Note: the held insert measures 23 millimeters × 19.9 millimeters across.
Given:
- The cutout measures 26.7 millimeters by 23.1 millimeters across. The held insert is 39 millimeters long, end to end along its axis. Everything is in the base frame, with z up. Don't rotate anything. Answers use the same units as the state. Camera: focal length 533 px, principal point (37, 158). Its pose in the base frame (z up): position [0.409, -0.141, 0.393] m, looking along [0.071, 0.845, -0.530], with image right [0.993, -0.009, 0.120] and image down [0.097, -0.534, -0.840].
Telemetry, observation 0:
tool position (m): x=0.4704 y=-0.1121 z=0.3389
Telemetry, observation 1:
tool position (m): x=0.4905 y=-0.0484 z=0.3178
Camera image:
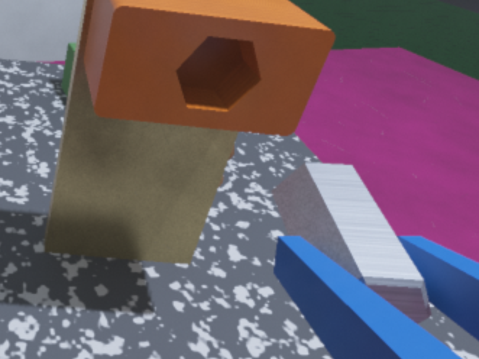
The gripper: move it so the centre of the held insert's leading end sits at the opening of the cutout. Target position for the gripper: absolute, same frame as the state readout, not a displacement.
x=0.4701 y=-0.0138 z=0.3335

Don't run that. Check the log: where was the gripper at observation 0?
x=0.4704 y=-0.1121 z=0.3389

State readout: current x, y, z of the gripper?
x=0.4905 y=-0.0484 z=0.3178

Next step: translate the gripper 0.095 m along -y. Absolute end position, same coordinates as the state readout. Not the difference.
x=0.4905 y=-0.1434 z=0.3178
